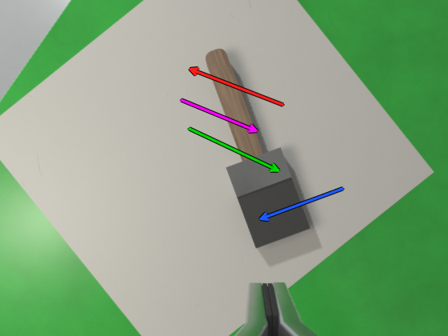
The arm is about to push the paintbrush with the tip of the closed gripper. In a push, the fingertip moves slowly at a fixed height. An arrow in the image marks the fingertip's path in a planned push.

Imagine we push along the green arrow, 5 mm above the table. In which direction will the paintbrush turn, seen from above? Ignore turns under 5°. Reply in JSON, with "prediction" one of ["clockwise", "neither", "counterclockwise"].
{"prediction": "clockwise"}
